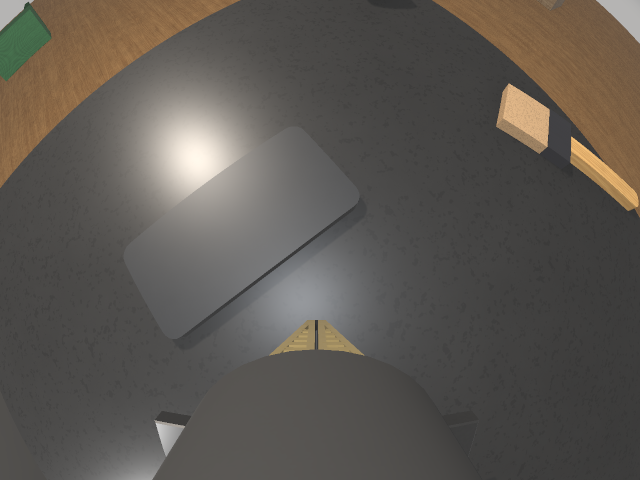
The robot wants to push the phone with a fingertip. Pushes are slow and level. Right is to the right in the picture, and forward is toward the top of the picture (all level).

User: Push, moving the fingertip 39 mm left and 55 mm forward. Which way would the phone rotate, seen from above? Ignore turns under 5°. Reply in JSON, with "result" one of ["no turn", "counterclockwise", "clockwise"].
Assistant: {"result": "counterclockwise"}

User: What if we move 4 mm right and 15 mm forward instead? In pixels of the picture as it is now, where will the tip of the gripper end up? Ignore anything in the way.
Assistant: (323, 303)
